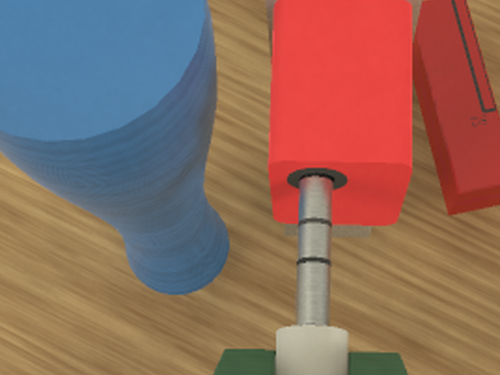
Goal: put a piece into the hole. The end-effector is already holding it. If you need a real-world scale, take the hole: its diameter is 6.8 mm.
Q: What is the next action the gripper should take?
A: Shift the piece 1 mm further from the camera. Then guide it straight in.
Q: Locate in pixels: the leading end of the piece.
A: (316, 178)
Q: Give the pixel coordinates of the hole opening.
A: (317, 179)
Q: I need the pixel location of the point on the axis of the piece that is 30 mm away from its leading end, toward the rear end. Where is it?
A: (312, 333)
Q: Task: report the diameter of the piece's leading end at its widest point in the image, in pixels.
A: 23 px
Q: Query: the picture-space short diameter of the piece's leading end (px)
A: 9 px
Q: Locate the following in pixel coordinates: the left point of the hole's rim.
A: (299, 179)
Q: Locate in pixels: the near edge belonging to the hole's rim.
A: (317, 172)
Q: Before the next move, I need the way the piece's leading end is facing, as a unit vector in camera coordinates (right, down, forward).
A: [0.03, -0.98, 0.20]
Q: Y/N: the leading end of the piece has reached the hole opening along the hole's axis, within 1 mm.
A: Yes
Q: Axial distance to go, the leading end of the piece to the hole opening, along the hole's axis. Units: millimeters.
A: 0 mm
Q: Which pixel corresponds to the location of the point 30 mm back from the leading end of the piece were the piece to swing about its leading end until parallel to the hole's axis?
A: (312, 333)
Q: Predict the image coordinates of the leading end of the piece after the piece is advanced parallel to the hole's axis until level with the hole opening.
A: (316, 177)
